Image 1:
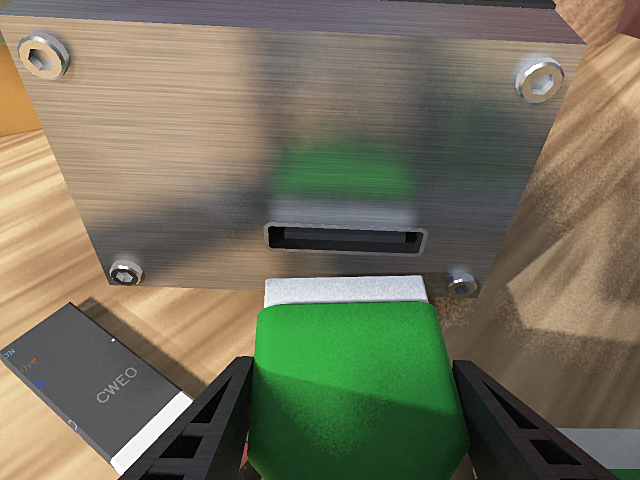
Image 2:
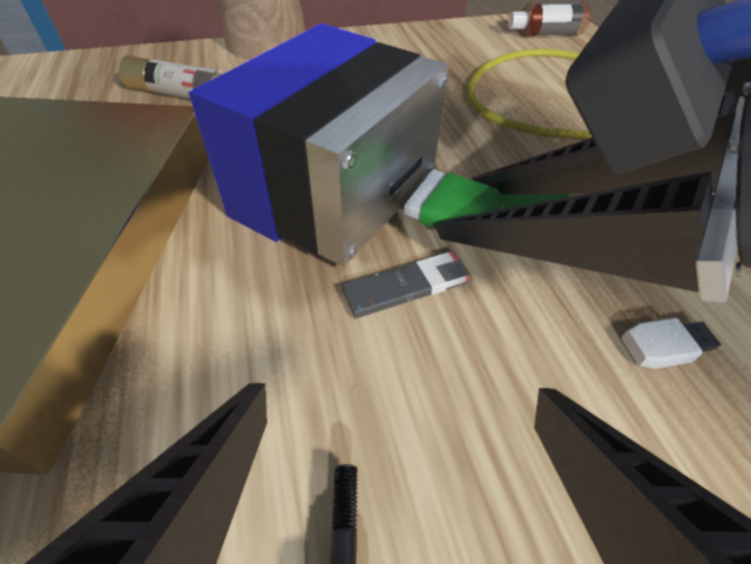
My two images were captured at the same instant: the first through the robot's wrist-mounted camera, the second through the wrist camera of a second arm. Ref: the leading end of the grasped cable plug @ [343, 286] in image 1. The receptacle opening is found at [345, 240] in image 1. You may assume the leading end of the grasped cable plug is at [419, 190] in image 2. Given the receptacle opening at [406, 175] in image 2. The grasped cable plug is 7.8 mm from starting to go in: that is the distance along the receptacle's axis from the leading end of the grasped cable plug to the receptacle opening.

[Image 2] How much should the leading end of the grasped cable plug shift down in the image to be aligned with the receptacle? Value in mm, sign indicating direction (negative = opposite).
-4.4
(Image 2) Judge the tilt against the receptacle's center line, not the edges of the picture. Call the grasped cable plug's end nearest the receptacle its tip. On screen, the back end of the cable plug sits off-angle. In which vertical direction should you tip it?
Down
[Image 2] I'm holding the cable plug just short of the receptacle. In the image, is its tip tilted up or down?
Down
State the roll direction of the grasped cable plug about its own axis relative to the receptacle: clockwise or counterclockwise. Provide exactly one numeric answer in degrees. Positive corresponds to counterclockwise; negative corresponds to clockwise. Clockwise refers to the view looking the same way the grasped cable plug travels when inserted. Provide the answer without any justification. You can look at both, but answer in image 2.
+2
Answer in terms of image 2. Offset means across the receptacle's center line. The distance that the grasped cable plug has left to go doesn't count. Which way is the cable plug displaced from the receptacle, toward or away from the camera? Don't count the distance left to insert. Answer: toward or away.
away
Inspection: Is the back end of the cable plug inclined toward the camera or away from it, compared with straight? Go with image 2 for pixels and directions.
The back end is inclined 3° away from the camera.
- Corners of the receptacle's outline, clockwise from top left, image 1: [267, 225], [424, 232], [418, 253], [269, 247]
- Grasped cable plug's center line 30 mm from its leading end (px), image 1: [356, 426]
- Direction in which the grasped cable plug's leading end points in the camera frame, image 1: [-0.04, -0.71, 0.70]
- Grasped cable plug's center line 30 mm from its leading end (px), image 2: [474, 211]
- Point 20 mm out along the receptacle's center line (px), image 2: [442, 190]
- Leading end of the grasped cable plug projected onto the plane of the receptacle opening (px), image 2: [405, 185]
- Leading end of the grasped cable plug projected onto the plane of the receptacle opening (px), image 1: [343, 259]
